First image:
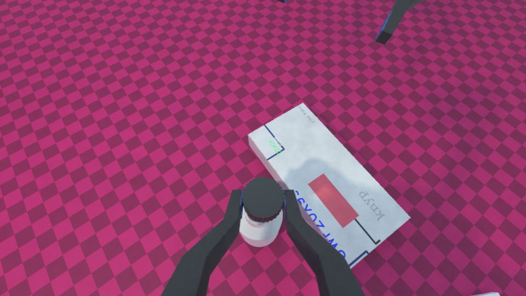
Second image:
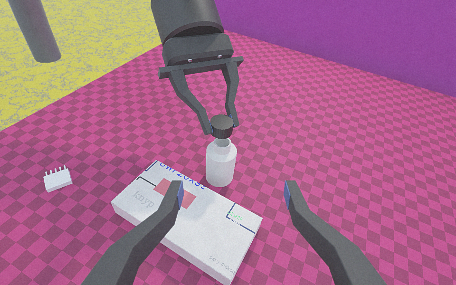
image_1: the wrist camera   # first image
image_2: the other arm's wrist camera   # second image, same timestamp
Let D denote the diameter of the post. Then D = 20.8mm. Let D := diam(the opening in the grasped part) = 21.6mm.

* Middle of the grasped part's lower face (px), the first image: (262, 202)
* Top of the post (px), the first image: (258, 210)
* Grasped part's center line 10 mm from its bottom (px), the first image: (262, 198)
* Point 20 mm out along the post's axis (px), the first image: (257, 202)
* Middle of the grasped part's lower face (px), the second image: (221, 131)
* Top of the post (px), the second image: (222, 141)
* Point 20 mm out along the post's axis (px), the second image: (223, 129)
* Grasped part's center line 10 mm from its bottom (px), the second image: (221, 124)
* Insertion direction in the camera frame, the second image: [-0.10, 0.71, 0.70]
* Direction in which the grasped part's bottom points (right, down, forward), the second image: [-0.10, 0.71, 0.70]
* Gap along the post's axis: 19 mm
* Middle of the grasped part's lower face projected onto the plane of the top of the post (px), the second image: (220, 142)
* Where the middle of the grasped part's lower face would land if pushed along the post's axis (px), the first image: (262, 209)
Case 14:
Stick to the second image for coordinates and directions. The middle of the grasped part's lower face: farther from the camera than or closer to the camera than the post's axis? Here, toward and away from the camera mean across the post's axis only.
Closer
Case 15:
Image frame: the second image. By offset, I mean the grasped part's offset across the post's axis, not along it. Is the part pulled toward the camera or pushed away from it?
pulled
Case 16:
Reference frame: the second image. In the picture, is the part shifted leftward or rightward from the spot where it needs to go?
It's shifted leftward.
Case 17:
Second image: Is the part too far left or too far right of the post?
left
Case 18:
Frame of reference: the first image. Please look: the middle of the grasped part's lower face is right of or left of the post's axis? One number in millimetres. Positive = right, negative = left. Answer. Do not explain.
3
